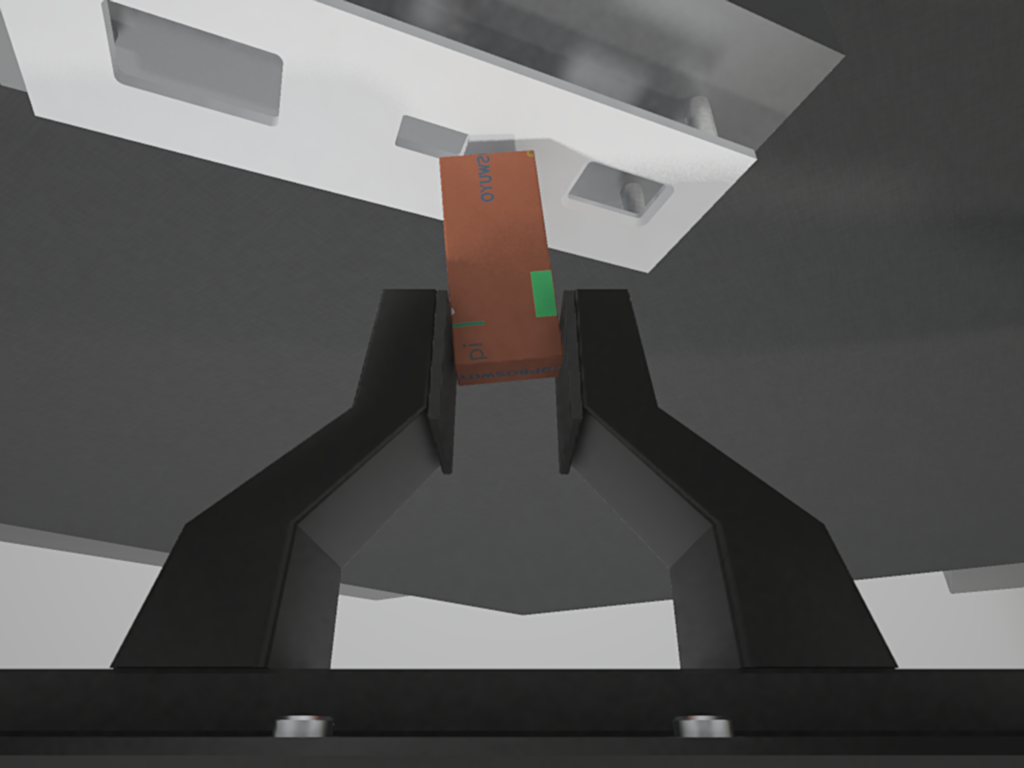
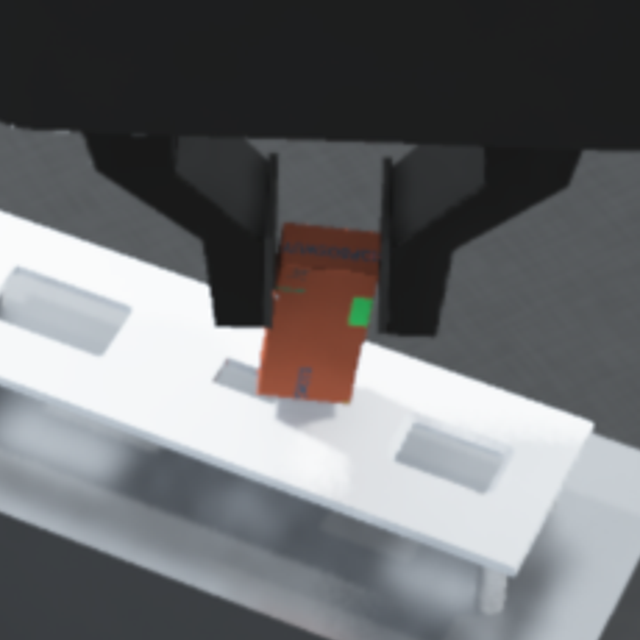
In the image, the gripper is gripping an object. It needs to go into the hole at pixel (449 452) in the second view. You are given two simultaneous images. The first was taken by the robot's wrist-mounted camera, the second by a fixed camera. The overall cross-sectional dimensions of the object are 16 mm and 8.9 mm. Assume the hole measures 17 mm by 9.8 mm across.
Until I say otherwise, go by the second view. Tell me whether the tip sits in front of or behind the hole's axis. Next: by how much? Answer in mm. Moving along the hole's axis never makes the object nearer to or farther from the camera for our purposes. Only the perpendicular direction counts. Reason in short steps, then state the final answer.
The second view: tip at (304, 378), hole at (449, 452)
The first view: tip at (487, 170), hole at (617, 196)
Let g be the gap along the axis, d the offset away from the second view's camera, and s the offset to the right in the second view
s ≈ -25.1 mm
In the second view it looks 9.8 mm out along the axis: 0.66 g + 0.75 d + 0.02 s = 9.8
In the first view it looks -8.5 mm out along the axis: 0.72 g - 0.66 d + 0.2 s = -8.5
Solving: g = 4.3 mm, d = 10.0 mm
Answer: behind, 10.0 mm
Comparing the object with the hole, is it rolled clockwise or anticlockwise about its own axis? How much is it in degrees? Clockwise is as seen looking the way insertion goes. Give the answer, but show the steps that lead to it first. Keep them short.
Across its tip, its midline runs from (257, 373) to (351, 383)
Matched to the hole, that would run from (261, 359) to (347, 398)
So it's rolled about 22° anticlockwise
Answer: anticlockwise, 22°
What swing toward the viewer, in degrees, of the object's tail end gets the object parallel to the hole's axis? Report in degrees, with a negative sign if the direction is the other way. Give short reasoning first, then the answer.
If it were straight, the object would be seen about 42° from end-on
It's seen about 35° from end-on
Its tail end leans 42 - 35 = 7° toward the viewer, so its tip points away from the viewer
Answer: -7
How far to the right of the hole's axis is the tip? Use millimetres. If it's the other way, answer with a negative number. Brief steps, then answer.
Tip at (304, 378), hole at (449, 452)
Gap along the axis ≈ 4.4 mm
Pushed straight in, it lands at (303, 396)
Its miss has a component of 149.6 px to the left
Scale that way ≈ 5.96 px/mm
Offset = 149.6 / 5.96 = 25.1 mm
Answer: -25.1
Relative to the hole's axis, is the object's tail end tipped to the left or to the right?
right
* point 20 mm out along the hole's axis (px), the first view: (628, 279)
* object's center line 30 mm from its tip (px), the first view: (504, 326)
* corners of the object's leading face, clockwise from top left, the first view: (438, 156), (534, 149), (532, 183), (443, 190)
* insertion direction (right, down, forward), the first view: [-0.02, -0.88, 0.47]
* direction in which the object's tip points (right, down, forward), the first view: [-0.10, -0.93, 0.35]
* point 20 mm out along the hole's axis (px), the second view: (457, 372)
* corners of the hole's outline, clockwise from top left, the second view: (413, 416), (507, 450), (485, 490), (390, 455)
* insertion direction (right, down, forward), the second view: [0.04, 0.72, 0.69]
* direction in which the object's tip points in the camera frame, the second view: [-0.03, 0.62, 0.78]
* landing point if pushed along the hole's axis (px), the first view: (487, 152)
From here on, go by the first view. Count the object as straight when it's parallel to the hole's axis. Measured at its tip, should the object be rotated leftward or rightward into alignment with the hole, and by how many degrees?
Rightward, 4°
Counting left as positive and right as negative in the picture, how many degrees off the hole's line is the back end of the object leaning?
-4°
